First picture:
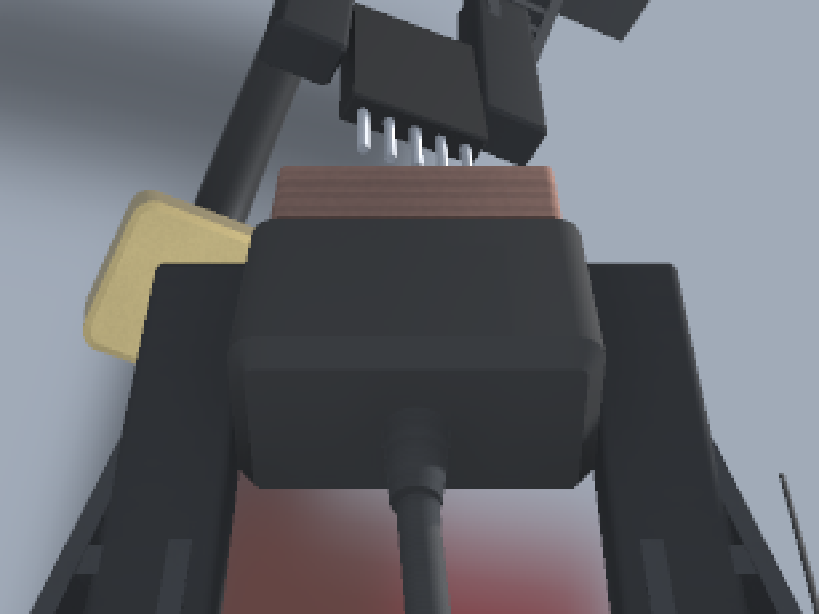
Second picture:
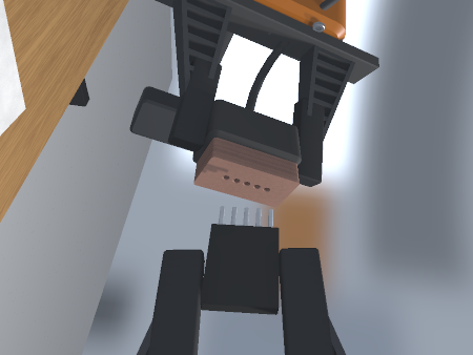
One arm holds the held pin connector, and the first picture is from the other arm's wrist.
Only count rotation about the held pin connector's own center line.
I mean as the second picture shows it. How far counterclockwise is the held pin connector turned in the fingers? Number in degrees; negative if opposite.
0.0
